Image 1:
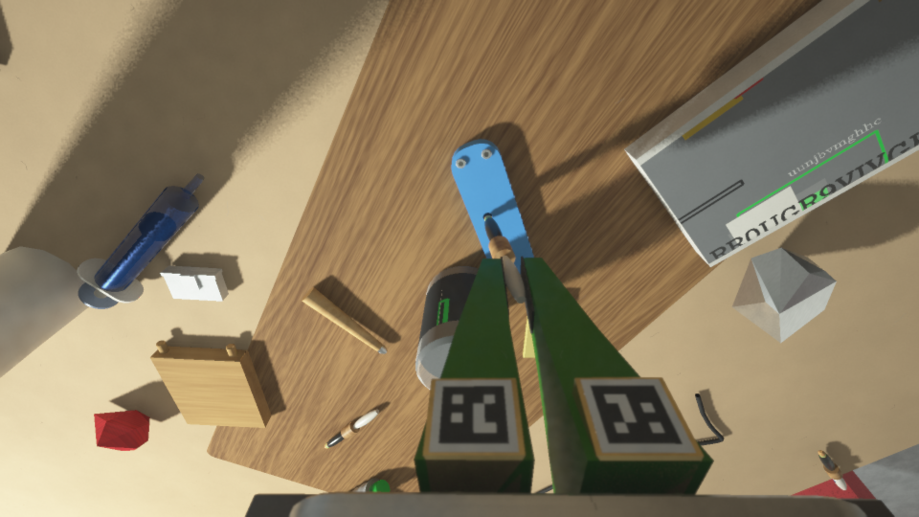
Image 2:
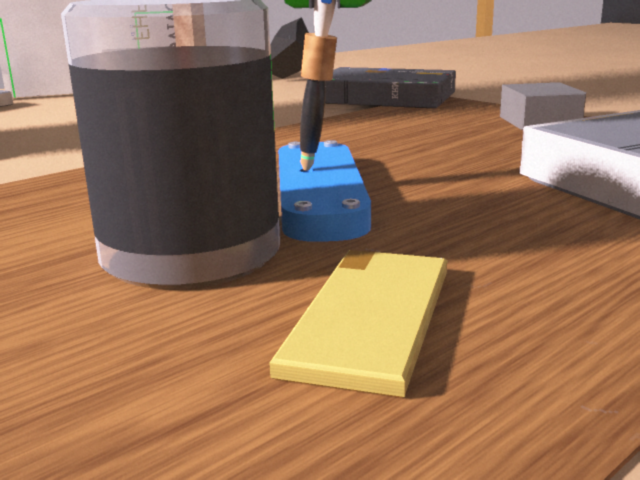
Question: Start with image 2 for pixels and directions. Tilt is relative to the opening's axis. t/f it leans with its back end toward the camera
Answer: true

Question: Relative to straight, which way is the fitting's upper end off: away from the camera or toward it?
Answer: Its upper end is off toward the camera.

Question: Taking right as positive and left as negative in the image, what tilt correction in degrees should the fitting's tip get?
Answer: 8°

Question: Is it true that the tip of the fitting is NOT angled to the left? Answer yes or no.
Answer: no
